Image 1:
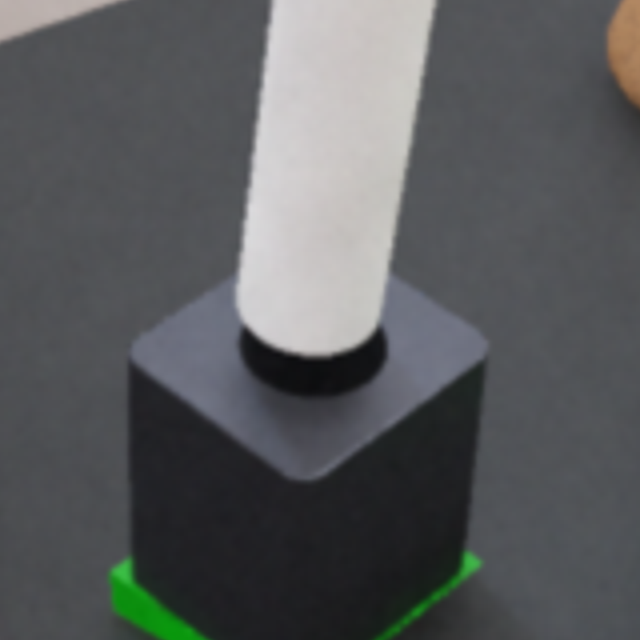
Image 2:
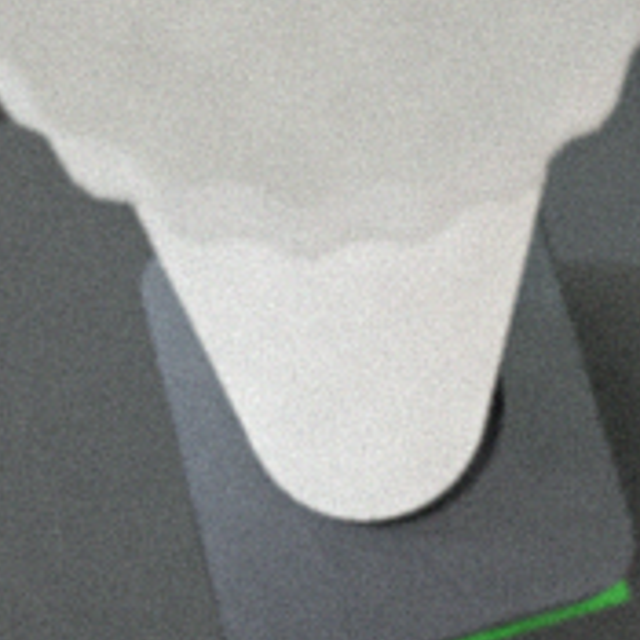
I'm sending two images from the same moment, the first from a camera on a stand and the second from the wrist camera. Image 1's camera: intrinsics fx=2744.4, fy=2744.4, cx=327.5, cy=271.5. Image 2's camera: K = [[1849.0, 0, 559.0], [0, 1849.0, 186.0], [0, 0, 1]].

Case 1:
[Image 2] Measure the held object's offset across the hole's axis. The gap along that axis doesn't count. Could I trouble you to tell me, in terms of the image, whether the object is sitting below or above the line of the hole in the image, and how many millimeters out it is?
Below, 0.8 mm
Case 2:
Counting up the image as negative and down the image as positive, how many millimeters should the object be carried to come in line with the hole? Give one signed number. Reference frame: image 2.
-0.8 mm
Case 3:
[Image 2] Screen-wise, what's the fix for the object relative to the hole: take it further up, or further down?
Take it further up on the screen.
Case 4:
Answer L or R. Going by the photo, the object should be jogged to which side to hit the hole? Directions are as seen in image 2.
R
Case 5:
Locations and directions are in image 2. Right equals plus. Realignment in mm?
1.3 mm
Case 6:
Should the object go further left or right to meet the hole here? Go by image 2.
right
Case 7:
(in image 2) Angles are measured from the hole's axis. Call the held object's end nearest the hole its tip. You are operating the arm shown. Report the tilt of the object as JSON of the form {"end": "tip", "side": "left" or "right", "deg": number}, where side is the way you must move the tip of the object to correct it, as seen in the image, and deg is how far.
{"end": "tip", "side": "right", "deg": 3}
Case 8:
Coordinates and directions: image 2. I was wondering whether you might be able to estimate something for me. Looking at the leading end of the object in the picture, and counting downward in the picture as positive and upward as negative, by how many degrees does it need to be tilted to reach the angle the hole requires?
-3°
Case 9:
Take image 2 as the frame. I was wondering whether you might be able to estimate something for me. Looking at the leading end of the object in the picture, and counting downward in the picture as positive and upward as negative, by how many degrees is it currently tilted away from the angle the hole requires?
+3°
